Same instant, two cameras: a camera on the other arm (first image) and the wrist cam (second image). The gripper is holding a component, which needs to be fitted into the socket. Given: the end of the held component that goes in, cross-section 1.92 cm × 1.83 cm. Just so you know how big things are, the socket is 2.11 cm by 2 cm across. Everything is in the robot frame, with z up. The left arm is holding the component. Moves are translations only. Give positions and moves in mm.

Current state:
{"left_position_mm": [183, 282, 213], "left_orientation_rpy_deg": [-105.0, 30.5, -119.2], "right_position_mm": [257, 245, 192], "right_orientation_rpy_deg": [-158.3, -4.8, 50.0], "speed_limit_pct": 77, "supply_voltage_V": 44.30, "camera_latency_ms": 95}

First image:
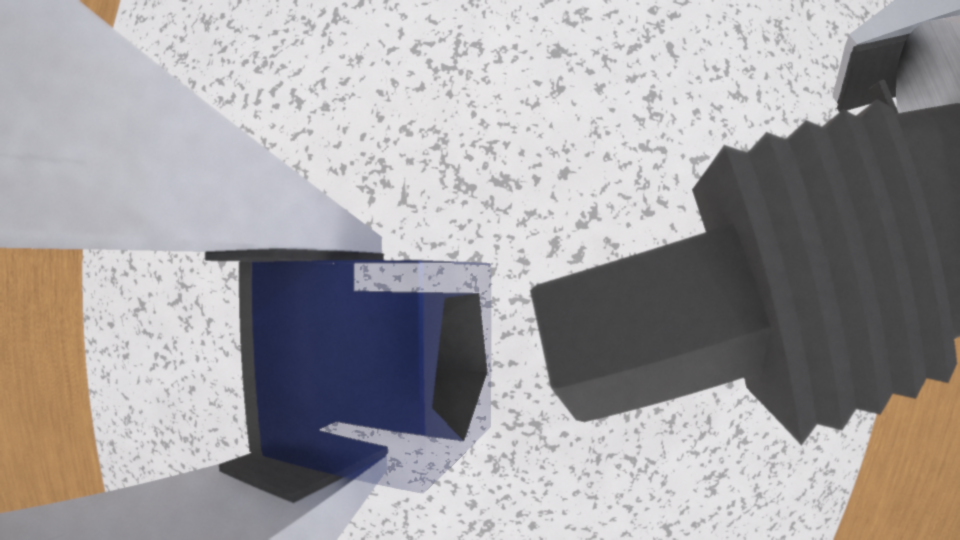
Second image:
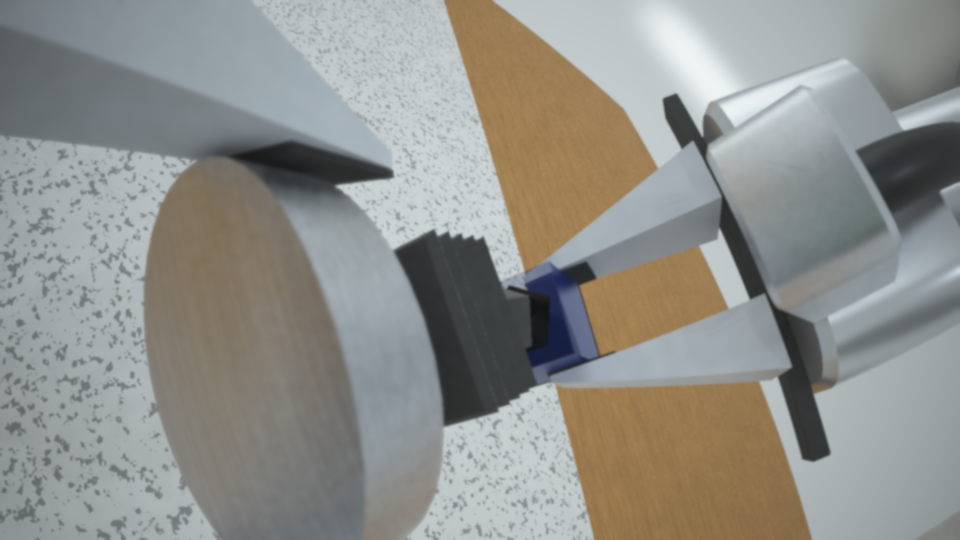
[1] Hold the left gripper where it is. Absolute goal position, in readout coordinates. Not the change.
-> [183, 282, 213]
